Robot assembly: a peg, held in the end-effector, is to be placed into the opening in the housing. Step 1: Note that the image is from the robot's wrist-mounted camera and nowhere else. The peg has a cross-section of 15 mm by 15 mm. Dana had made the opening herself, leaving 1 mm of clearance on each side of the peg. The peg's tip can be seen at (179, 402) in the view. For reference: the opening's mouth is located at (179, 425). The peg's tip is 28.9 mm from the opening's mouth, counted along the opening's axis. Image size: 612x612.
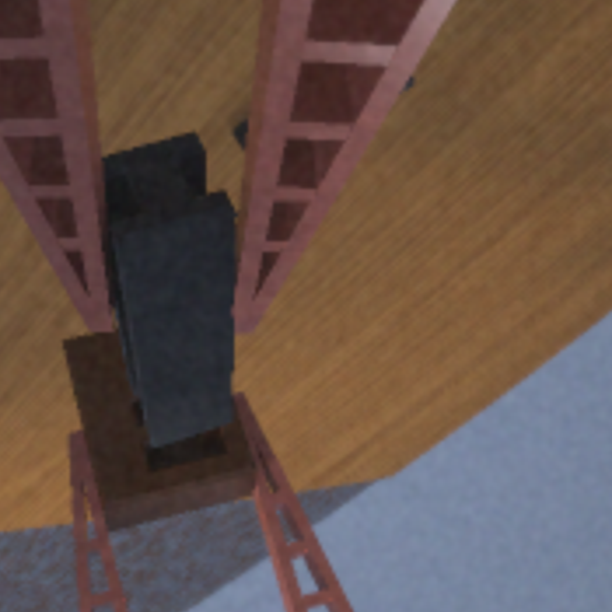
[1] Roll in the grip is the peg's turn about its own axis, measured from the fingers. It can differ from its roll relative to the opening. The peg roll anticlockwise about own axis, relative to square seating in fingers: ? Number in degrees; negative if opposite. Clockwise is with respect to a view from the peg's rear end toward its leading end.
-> 19.4
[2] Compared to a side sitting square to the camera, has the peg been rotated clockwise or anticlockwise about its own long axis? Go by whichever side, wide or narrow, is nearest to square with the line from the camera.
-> anticlockwise
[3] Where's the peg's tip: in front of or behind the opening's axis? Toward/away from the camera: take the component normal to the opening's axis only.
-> in front
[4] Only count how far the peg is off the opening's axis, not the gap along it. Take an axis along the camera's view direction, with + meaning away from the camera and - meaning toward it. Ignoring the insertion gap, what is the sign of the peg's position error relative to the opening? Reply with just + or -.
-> -
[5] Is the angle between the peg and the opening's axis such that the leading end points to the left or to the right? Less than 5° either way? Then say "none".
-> none
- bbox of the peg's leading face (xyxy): [137, 364, 222, 442]
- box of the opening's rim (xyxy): [134, 384, 224, 467]
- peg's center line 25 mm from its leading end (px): (172, 332)
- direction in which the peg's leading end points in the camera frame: [0.05, 0.48, 0.87]
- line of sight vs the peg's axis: 26.6°
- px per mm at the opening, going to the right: 4.6
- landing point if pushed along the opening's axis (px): (180, 462)
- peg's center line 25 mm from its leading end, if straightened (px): (178, 333)
